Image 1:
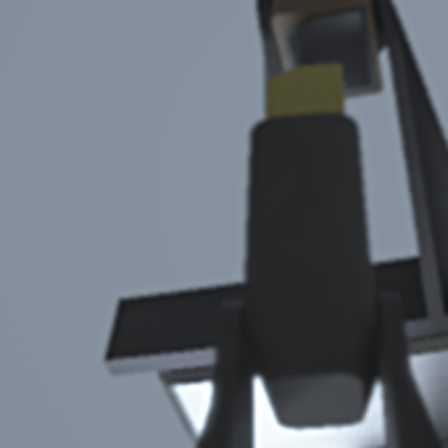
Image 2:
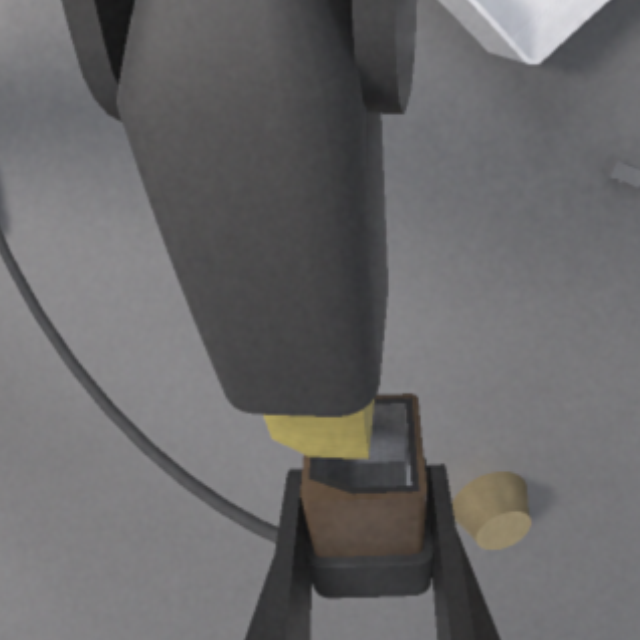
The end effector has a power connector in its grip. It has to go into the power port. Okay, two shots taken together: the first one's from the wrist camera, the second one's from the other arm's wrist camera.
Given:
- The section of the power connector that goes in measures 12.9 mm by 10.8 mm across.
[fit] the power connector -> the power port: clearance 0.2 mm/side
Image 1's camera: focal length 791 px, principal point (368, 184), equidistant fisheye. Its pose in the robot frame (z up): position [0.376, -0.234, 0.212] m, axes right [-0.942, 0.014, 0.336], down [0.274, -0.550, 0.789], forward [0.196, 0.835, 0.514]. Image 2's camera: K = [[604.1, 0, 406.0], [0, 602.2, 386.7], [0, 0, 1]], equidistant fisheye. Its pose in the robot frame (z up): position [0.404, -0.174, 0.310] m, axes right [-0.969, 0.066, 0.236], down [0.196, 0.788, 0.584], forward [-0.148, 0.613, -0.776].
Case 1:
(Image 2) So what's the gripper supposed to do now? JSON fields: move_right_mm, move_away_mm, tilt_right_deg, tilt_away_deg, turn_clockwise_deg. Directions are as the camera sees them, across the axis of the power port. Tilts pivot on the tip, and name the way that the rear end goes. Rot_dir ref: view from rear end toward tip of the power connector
{"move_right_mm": 3.9, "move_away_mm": 1.1, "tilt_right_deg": 2, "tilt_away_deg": 9, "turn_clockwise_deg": -6}
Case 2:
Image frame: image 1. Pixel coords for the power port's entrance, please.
(329, 55)
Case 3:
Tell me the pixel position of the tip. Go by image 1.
(307, 98)
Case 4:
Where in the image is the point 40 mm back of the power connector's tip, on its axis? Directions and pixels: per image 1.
(314, 342)
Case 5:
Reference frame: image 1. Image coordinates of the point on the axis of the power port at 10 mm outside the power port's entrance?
(331, 91)
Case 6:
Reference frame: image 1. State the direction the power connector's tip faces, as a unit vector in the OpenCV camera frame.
[-0.07, -0.76, 0.65]
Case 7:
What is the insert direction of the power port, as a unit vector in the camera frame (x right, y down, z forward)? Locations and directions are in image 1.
[-0.07, -0.65, 0.76]
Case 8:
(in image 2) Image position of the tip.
(325, 407)
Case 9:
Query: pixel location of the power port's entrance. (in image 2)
(363, 443)
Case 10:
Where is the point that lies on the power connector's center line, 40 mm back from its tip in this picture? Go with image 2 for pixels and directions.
(261, 62)
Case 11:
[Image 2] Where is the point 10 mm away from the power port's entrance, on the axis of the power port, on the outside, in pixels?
(358, 386)
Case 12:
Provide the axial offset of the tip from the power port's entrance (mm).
8.4 mm
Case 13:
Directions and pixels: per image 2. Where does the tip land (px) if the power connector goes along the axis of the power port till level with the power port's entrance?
(332, 454)
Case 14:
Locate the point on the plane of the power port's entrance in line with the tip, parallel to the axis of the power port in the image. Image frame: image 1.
(307, 68)
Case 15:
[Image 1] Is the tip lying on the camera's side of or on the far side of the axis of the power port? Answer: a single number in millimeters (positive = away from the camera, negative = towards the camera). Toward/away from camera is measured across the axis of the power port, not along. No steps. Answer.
2.1
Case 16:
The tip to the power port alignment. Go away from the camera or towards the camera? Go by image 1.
towards
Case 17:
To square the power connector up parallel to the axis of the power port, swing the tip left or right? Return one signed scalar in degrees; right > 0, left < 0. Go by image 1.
0
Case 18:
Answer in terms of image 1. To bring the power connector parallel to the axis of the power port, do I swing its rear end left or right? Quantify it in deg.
0 deg
